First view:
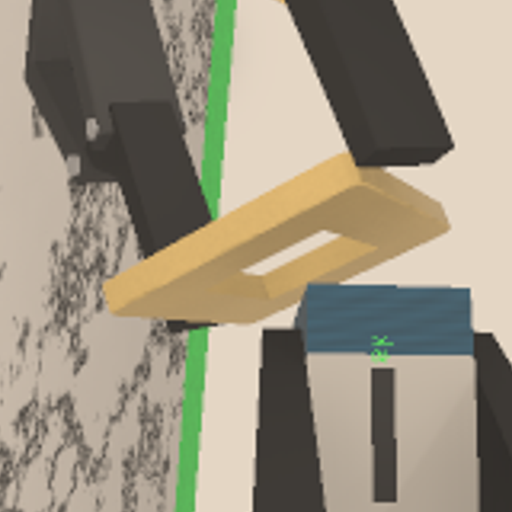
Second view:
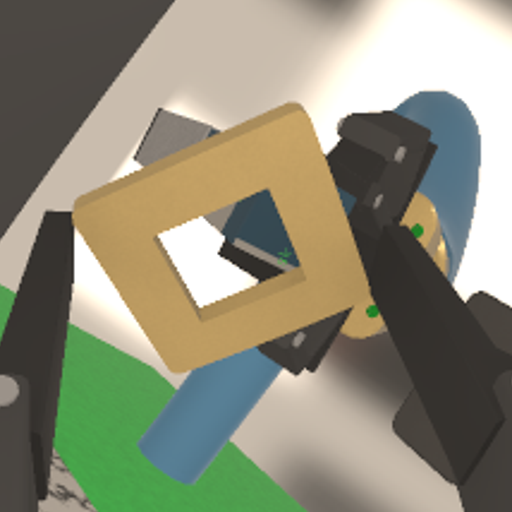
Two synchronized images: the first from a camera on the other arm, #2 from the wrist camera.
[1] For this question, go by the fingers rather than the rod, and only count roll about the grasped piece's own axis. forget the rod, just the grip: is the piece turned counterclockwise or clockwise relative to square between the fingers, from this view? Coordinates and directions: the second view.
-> counterclockwise

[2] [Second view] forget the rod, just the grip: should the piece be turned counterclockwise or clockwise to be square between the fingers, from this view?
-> clockwise

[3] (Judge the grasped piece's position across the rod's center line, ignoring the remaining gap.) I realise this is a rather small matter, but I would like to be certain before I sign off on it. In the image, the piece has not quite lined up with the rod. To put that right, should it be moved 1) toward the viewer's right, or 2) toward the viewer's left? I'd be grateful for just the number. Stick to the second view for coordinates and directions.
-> 1

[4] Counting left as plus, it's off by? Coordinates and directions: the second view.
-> 18 mm

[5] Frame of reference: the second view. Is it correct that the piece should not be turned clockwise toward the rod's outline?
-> Yes

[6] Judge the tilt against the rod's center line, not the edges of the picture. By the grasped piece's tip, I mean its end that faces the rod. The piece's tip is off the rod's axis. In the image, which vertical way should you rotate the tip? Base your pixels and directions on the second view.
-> Down

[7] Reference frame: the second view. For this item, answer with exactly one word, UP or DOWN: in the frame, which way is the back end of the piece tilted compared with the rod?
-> DOWN

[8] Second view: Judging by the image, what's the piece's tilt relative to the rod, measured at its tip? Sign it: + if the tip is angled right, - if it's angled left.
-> 9°

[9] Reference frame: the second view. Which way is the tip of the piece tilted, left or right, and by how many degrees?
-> Right, 9 degrees

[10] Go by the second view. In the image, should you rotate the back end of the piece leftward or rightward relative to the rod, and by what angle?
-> Rightward, 9°

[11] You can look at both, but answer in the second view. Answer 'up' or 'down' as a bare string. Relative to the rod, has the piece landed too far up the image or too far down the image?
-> down

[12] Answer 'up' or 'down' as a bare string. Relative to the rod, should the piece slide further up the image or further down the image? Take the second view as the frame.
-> up

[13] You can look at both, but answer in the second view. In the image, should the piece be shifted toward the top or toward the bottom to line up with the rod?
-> Toward the top
